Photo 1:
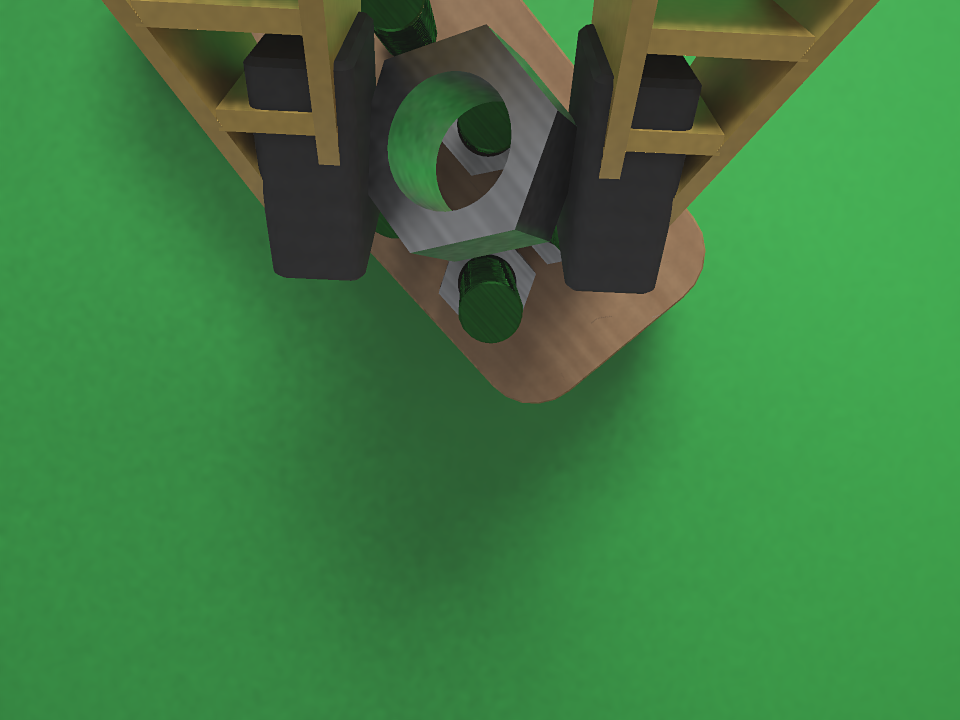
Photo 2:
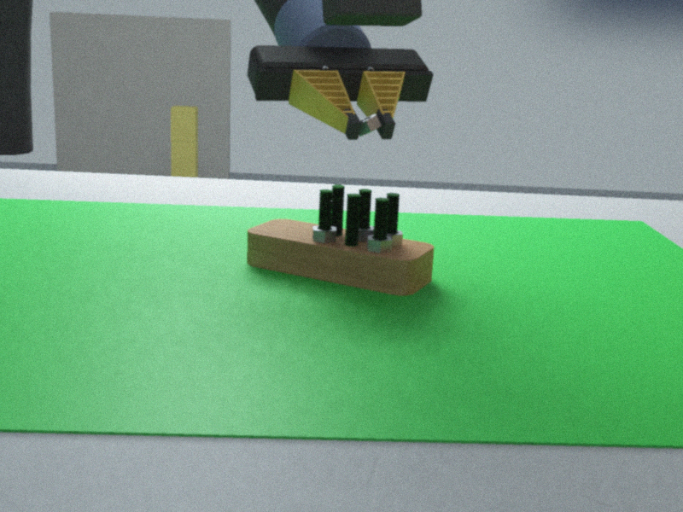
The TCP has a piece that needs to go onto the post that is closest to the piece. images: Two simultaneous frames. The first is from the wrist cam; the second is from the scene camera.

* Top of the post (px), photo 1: (492,116)
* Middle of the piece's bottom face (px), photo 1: (490,163)
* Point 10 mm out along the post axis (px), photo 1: (494,112)
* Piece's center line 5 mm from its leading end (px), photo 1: (466,151)
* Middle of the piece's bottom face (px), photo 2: (370,131)
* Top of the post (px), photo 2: (365,189)
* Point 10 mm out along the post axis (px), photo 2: (366,175)
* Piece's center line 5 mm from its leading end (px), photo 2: (367,124)
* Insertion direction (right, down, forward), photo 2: [-0.04, 0.96, 0.28]
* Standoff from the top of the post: 42.3 mm
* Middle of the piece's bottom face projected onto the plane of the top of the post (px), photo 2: (367,191)
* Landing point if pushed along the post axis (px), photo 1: (482,161)
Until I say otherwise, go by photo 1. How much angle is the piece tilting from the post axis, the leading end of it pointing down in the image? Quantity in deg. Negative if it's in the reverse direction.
+11.9
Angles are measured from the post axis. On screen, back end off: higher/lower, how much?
Higher, 11.9°
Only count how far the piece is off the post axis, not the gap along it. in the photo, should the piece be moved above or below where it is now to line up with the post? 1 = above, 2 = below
1
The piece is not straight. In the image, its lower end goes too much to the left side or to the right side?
right
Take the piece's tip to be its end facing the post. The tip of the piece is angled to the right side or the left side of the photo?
It is angled to the right side.
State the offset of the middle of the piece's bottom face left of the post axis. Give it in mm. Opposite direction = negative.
+1.4
